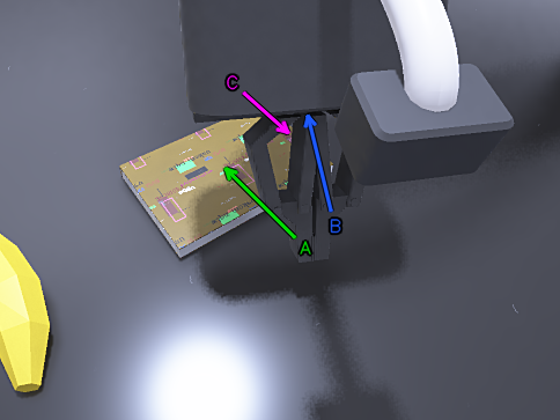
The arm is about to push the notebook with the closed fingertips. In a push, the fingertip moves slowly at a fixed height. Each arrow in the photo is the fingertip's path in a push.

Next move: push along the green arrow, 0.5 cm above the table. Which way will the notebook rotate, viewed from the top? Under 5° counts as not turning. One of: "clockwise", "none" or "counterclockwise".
none
